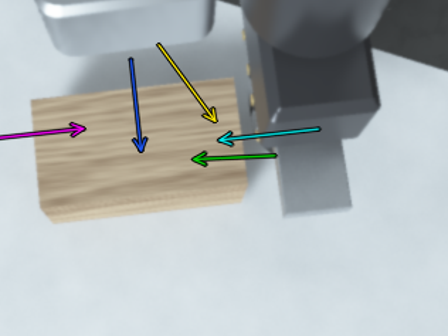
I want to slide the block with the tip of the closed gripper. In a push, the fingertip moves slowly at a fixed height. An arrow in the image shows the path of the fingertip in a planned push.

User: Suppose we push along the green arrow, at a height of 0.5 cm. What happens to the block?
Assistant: It slides along with almost no turn.
